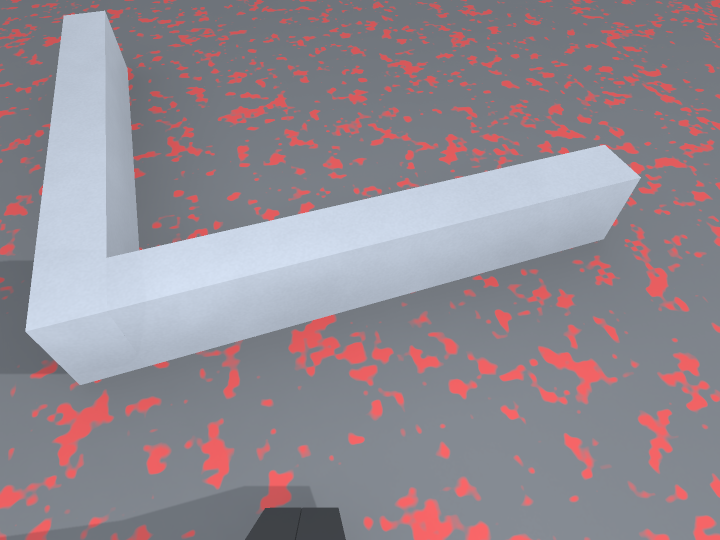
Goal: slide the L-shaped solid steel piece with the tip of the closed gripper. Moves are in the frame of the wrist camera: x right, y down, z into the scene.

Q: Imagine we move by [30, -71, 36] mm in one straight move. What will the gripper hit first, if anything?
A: The L-shaped solid steel piece

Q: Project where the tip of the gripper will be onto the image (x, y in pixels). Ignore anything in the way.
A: [426, 198]

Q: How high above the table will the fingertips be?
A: 23 mm
